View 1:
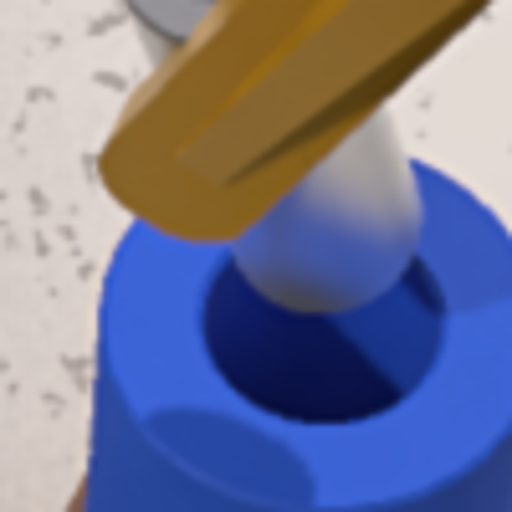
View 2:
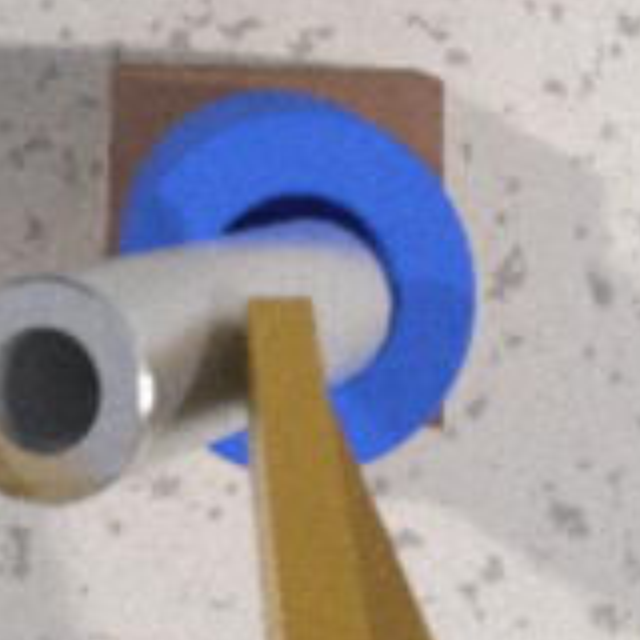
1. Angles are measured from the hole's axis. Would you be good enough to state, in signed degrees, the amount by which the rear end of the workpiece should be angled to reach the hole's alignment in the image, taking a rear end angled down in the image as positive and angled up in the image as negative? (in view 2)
+3°

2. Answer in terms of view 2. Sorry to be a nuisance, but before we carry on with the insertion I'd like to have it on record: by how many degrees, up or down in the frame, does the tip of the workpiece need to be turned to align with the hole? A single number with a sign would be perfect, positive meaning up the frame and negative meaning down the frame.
+3°

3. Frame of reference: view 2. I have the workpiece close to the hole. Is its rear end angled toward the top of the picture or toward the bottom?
Top

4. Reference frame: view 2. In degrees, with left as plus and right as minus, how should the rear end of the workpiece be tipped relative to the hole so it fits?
-20°

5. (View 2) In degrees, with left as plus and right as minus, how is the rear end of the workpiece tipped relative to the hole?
+20°

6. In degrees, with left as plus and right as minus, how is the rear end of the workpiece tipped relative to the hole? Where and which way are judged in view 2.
+20°
